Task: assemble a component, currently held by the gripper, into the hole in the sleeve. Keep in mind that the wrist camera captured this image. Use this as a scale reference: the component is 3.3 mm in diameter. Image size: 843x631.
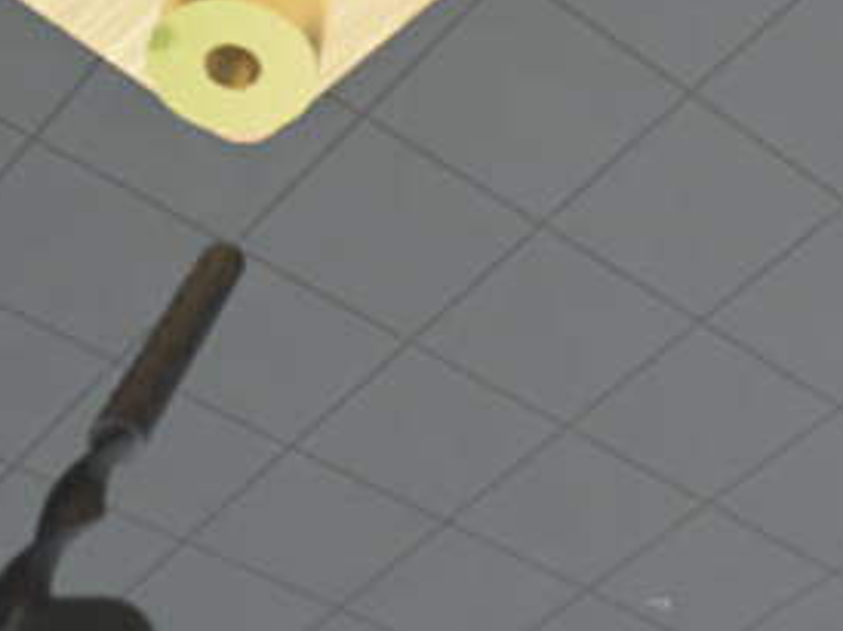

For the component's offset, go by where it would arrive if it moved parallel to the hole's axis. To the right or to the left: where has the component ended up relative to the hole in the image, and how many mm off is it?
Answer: To the right, 2.9 mm

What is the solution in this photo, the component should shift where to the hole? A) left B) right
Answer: A

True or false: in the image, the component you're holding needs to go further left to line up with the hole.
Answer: True

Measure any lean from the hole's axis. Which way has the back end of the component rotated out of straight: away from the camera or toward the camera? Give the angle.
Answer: Toward the camera, 15°

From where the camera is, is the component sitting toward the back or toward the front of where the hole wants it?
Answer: back

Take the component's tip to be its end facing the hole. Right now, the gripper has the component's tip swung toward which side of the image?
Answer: Right
